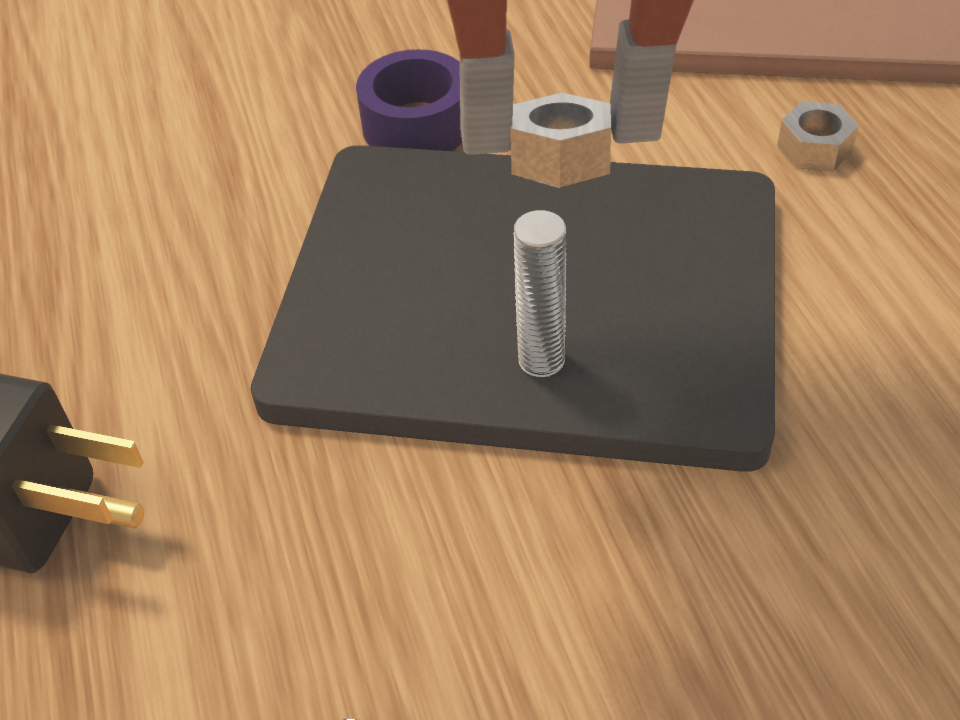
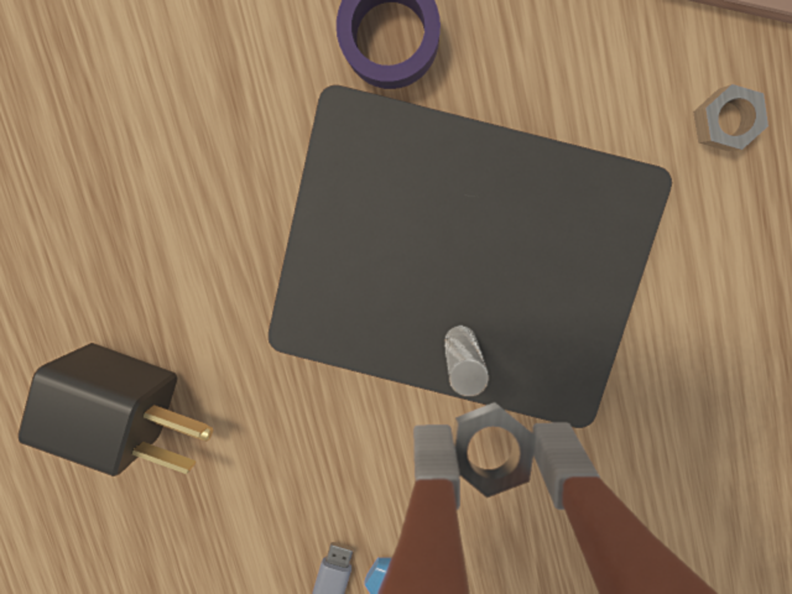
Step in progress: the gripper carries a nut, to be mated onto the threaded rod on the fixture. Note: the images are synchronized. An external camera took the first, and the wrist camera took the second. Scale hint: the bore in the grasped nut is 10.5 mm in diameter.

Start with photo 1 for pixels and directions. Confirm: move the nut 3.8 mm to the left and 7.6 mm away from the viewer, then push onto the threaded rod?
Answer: No. Tilt the nut's rear end 14° toward the viewer, pivoting on its leading end. Then make that move, and guide it straight on.
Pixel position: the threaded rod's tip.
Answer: (539, 226)
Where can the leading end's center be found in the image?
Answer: (561, 163)
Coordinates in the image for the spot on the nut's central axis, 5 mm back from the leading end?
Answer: (561, 135)
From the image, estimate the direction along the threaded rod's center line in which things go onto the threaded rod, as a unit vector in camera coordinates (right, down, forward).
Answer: [0.05, 0.65, 0.76]
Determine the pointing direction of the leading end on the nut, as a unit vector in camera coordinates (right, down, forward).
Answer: [0.04, 0.81, 0.58]
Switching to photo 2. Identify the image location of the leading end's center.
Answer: (488, 444)
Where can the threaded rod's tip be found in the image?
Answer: (468, 378)
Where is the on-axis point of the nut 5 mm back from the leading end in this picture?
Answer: (491, 449)
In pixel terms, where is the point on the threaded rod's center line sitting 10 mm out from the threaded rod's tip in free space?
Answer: (472, 391)
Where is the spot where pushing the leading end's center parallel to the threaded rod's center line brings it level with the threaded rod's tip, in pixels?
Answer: (479, 409)
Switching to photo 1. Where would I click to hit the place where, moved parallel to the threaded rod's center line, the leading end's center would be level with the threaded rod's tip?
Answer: (560, 255)
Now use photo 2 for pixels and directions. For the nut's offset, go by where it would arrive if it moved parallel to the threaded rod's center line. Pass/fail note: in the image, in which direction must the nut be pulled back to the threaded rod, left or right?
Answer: Left
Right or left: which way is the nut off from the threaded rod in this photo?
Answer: It's off to the right.
